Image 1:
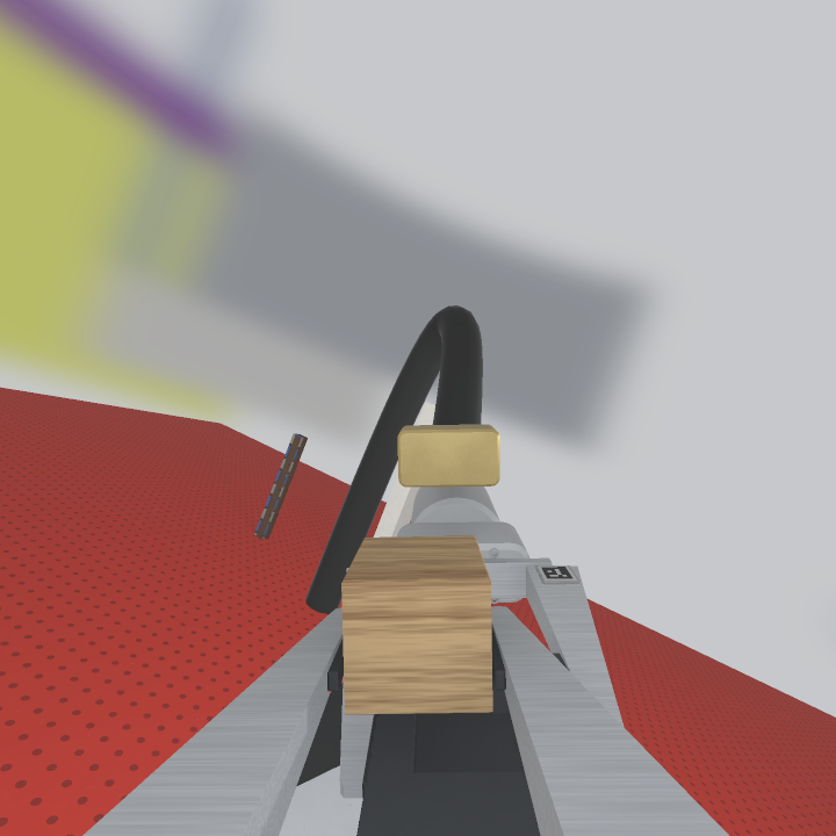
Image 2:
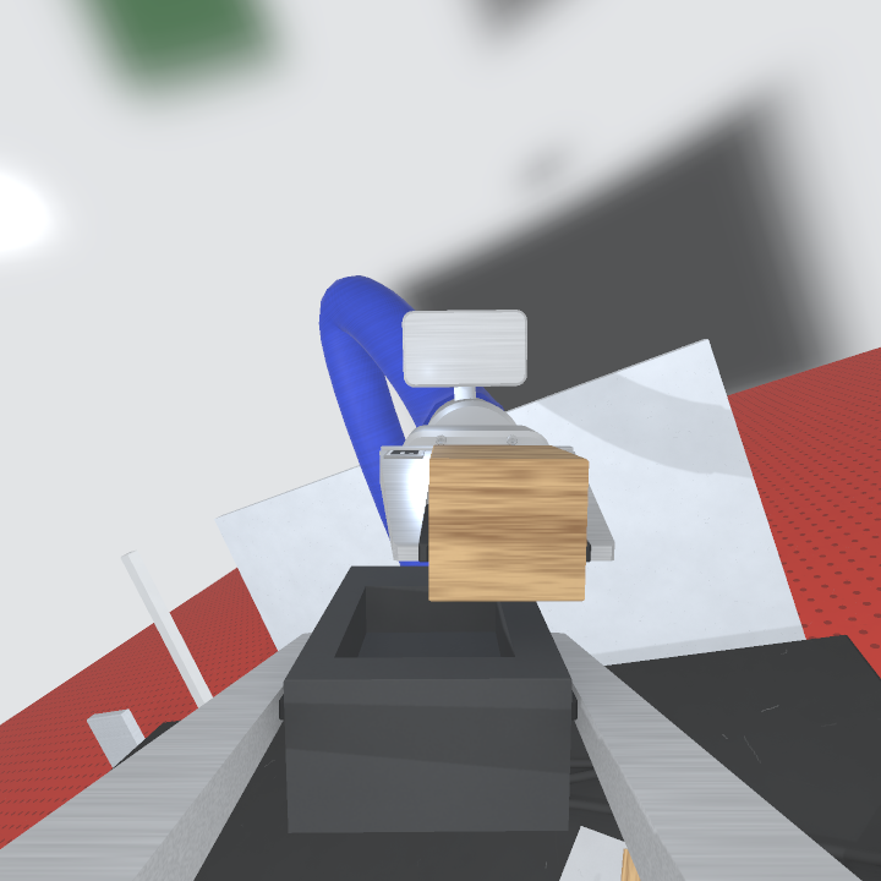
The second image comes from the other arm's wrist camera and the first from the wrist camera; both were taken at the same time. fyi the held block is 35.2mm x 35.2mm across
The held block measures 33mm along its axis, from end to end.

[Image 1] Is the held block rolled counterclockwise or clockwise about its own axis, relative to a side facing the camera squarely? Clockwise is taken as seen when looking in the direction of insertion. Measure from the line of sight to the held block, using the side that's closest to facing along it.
Clockwise
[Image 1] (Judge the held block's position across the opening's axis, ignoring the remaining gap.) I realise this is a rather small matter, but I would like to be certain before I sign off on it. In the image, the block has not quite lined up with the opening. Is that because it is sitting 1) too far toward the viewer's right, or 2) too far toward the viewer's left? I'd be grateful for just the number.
2
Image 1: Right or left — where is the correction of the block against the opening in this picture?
Right
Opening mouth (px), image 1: x=487, y=711
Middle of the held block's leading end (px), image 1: x=420, y=670
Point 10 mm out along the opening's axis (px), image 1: x=487, y=676
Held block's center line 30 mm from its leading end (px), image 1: x=418, y=564
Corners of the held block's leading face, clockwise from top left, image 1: x=367, y=639, x=475, y=637, x=490, y=712, x=347, y=714
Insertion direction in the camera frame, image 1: [0.02, 1.00, 0.03]
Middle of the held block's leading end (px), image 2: x=498, y=573
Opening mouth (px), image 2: x=428, y=615
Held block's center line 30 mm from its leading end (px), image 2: x=499, y=460
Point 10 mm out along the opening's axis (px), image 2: x=428, y=579
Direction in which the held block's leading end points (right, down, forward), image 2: [0.00, 1.00, 0.09]
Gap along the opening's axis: 12 mm
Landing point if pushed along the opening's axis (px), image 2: x=497, y=616
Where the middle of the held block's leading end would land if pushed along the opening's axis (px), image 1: x=421, y=711
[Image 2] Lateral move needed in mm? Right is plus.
-18 mm
